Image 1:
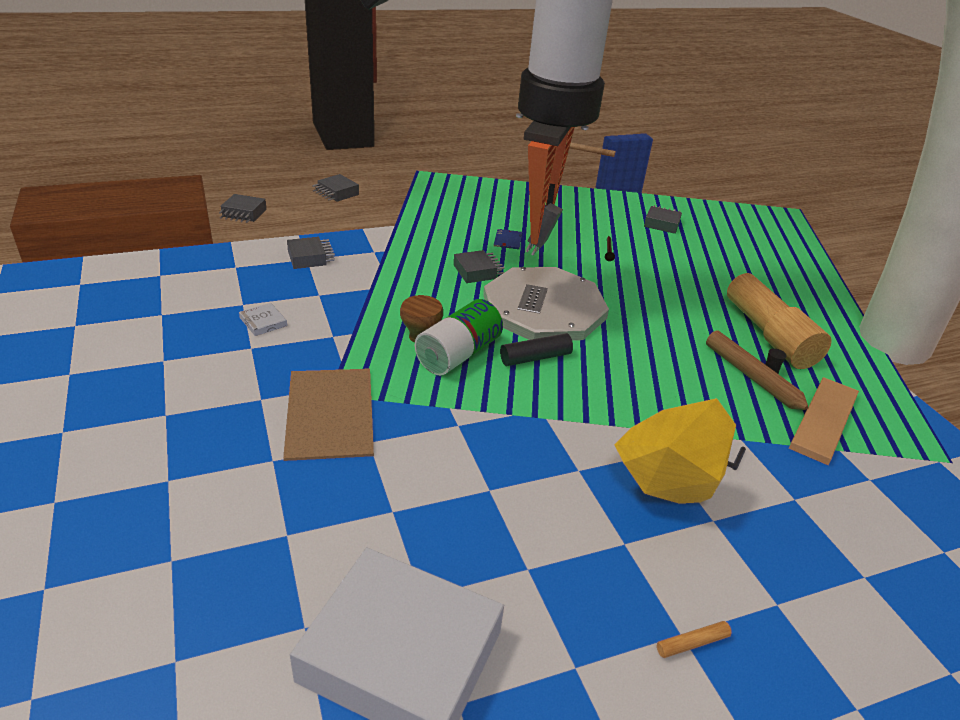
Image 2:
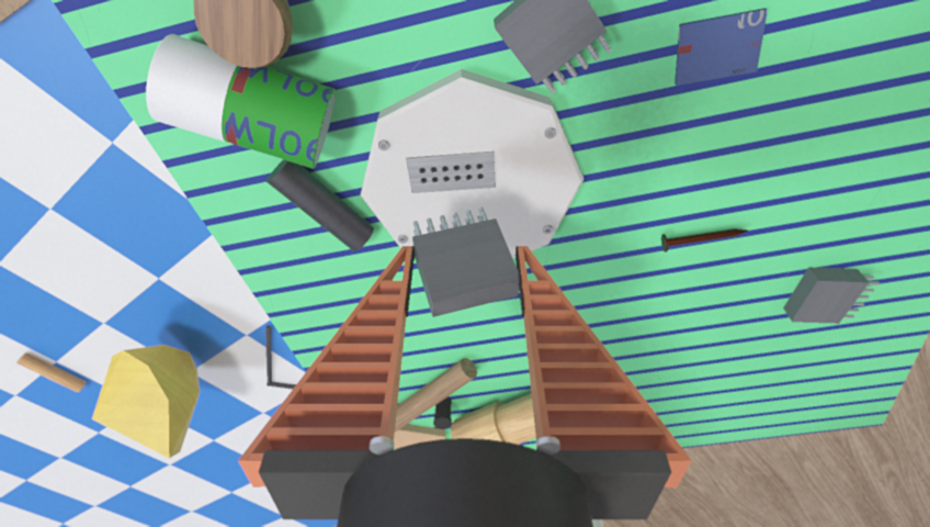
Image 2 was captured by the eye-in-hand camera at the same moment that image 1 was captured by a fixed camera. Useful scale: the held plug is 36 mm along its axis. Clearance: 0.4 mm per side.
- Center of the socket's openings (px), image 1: [532, 297]
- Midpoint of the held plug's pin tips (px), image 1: [532, 250]
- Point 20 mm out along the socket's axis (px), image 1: [535, 276]
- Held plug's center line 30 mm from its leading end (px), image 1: [550, 215]
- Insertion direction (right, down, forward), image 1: [-0.07, 0.79, 0.60]
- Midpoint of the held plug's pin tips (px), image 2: [448, 219]
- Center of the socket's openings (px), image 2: [451, 173]
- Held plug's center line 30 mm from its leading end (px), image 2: [472, 285]
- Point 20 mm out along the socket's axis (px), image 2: [450, 199]
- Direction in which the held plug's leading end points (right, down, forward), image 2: [-0.29, -0.81, 0.51]
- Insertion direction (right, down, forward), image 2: [0.00, -0.65, 0.76]
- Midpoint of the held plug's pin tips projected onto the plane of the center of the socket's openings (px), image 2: [450, 163]
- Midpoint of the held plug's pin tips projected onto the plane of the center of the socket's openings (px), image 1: [526, 296]

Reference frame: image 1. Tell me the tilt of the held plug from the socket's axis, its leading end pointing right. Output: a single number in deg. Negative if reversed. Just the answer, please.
-20

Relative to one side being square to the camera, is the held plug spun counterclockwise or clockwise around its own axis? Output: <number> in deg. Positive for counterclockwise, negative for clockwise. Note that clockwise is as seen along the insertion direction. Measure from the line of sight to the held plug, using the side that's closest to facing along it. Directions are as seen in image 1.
-4

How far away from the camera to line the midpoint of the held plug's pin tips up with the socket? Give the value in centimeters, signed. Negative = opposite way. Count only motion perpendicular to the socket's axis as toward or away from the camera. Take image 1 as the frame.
-0.1

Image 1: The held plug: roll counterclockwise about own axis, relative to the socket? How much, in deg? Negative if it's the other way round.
-5

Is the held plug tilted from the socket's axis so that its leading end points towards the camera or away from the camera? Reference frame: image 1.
Towards

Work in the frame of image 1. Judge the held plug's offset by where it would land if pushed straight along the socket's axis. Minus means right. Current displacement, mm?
5 mm
